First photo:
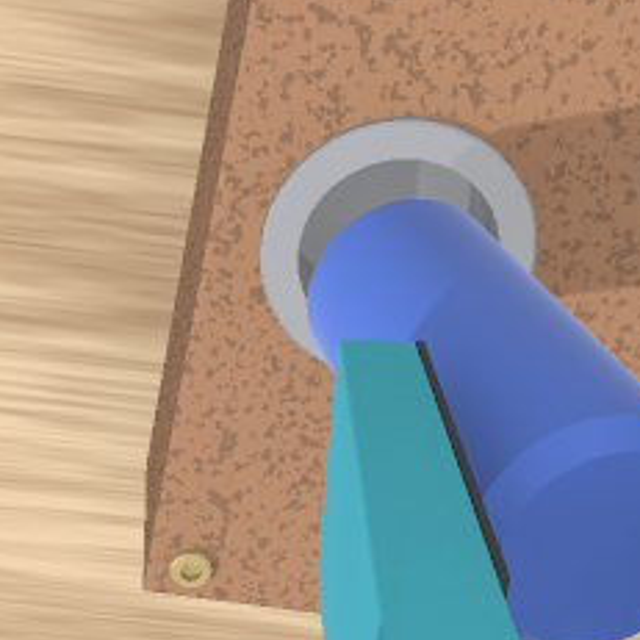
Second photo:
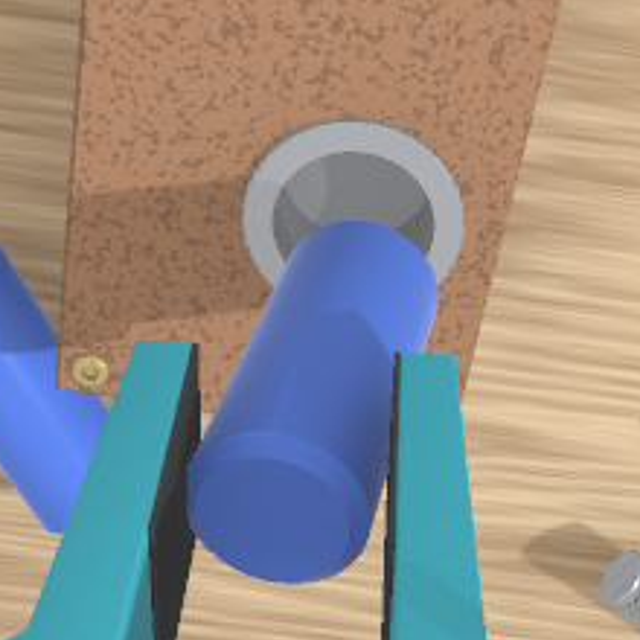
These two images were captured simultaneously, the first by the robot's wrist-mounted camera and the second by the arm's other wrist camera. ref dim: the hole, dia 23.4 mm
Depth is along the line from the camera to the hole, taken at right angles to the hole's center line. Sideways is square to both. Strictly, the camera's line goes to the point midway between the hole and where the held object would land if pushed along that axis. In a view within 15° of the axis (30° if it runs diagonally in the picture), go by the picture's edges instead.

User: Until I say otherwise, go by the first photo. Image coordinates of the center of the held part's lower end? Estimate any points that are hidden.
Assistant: (399, 288)

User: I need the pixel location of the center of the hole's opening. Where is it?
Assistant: (398, 256)

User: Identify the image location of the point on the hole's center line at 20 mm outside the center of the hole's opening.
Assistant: (426, 329)

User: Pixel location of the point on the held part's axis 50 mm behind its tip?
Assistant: (594, 536)

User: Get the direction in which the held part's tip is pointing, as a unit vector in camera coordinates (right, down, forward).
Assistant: [-0.17, -0.46, 0.87]

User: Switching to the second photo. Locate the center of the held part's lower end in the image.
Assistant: (363, 282)

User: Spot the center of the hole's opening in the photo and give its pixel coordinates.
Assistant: (353, 226)

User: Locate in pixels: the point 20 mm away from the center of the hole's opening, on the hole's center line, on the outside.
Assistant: (347, 296)

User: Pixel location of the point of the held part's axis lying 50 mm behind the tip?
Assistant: (276, 508)

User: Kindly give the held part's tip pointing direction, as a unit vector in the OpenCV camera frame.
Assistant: [0.15, -0.55, 0.82]

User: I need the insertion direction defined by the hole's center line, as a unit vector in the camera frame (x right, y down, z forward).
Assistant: [-0.01, -0.55, 0.84]

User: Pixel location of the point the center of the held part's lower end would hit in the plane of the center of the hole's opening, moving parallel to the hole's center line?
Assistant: (367, 237)

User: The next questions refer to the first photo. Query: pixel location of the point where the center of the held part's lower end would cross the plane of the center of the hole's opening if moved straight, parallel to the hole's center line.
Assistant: (382, 242)

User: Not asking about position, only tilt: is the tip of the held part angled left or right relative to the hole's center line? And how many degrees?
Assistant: left, 9 degrees

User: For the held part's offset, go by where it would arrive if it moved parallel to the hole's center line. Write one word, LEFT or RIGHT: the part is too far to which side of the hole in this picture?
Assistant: LEFT

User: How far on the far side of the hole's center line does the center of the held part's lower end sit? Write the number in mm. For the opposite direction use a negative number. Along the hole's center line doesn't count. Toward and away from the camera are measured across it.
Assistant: -2.3

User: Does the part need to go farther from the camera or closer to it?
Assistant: Farther from the camera, by 2.3 mm.

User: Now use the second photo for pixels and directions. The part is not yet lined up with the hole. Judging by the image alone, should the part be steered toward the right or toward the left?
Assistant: Toward the left

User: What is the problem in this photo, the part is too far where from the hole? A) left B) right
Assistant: B
